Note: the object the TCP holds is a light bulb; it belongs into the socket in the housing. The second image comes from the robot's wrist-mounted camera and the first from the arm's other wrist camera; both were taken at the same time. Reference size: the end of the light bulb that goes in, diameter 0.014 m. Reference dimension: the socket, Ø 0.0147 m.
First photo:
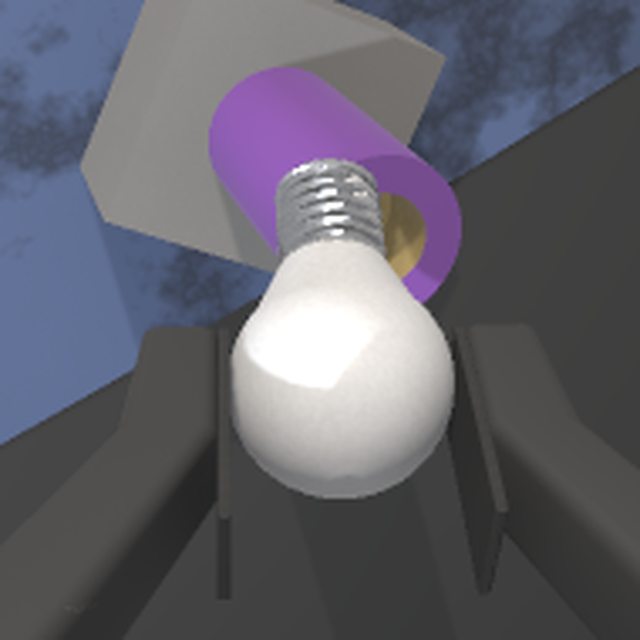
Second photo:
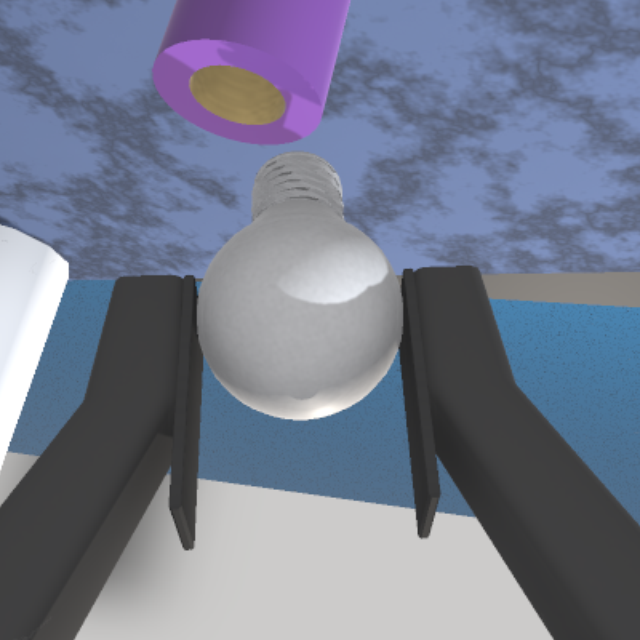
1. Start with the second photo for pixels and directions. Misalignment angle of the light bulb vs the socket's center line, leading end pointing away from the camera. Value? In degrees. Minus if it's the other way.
30
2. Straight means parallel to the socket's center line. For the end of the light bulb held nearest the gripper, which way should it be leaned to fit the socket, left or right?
left
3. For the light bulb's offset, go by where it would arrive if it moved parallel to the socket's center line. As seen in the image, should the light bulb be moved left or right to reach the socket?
Left
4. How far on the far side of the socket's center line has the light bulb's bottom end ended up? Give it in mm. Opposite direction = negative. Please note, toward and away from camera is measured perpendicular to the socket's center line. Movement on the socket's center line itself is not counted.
9
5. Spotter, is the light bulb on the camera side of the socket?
No
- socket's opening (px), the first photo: (378, 241)
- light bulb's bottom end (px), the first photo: (326, 191)
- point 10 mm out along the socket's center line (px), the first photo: (404, 268)
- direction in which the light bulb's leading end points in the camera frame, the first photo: [0.02, -0.73, 0.69]
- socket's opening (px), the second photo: (237, 96)
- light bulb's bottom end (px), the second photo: (297, 187)
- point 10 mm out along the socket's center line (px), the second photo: (220, 152)
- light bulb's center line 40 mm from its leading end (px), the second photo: (302, 367)
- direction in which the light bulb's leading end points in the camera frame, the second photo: [-0.07, -0.59, 0.81]
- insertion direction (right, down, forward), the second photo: [0.19, -0.88, 0.44]
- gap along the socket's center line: 7 mm
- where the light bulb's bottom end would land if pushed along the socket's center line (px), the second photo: (306, 148)
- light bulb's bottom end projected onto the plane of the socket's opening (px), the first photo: (310, 174)
